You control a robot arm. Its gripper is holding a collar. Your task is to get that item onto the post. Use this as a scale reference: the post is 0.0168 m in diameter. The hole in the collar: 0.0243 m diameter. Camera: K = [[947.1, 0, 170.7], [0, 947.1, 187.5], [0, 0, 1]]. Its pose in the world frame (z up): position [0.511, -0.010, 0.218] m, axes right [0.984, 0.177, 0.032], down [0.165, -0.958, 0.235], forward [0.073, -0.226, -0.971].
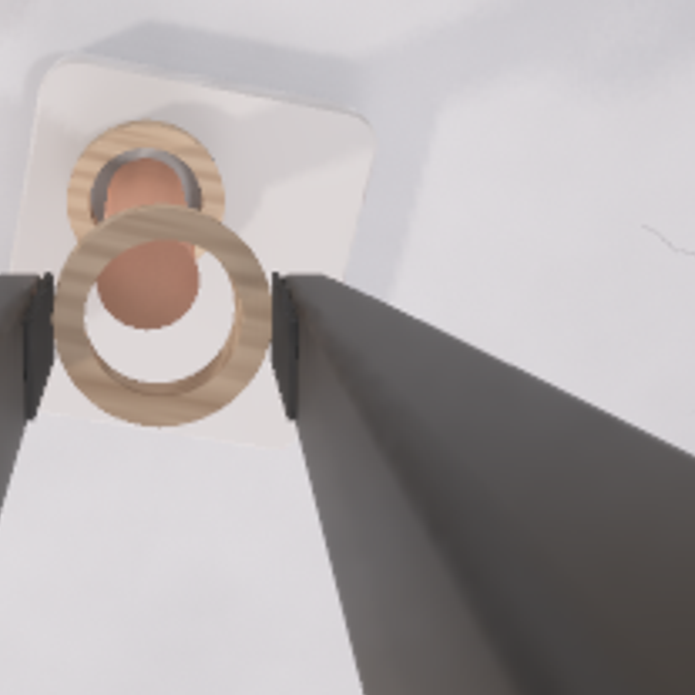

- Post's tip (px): [147, 281]
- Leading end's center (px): [159, 308]
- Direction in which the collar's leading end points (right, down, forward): [-0.11, -0.09, 0.99]
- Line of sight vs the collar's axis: 14°
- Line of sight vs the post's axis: 19°
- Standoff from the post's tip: 3.0 mm
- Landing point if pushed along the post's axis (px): [159, 302]
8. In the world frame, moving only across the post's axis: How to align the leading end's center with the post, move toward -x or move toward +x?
-x
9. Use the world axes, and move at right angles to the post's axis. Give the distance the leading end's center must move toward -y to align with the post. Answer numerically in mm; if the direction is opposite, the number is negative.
-3.2
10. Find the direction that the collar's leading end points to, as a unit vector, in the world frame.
[-0.05, -0.16, -0.99]
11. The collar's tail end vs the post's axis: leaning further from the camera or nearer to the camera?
Nearer
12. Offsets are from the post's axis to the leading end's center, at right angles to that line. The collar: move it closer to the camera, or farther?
Closer
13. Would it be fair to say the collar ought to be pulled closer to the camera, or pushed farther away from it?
pulled
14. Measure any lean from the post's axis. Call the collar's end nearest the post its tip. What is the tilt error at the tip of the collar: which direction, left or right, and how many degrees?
Left, 5°
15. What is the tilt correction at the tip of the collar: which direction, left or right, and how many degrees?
Right, 5°
